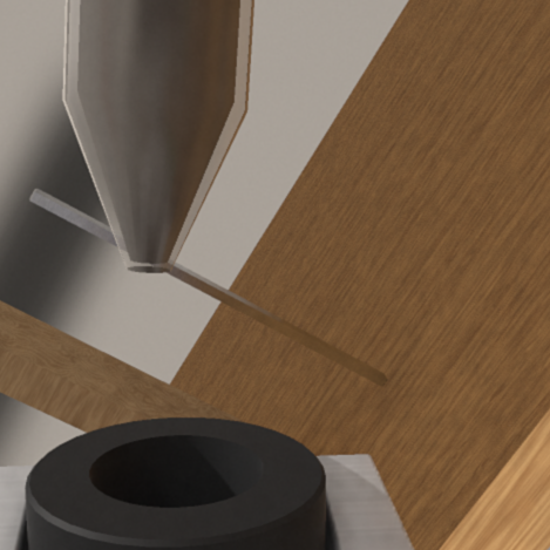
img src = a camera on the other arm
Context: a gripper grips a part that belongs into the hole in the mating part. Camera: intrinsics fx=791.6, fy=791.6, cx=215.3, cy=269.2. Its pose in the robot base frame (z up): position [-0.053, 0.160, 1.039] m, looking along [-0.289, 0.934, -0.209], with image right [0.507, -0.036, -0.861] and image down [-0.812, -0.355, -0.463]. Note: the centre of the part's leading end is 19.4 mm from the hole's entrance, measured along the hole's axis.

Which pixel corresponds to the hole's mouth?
[176, 467]
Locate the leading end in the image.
[148, 269]
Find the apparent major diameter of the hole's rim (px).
175 px
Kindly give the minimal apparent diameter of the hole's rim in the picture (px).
72 px
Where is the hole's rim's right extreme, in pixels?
[262, 464]
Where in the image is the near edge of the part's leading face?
[148, 273]
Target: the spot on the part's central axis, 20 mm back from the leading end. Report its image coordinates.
[159, 38]
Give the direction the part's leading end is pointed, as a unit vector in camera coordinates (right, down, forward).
[-0.06, 0.99, 0.15]
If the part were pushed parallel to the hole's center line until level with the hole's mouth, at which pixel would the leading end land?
[154, 474]
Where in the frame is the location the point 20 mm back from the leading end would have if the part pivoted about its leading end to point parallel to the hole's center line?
[142, 37]
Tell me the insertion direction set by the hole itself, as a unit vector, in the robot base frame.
[-0.84, -0.19, -0.50]
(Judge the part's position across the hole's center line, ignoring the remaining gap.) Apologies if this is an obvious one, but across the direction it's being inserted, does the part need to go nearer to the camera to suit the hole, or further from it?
further
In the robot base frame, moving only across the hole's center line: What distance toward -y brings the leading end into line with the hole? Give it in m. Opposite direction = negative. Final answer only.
-0.0014
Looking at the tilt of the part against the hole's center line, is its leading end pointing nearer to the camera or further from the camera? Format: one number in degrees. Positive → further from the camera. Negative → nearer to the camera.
-1
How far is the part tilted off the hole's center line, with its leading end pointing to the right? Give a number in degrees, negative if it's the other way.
-4
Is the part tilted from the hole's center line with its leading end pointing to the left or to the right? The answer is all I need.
left
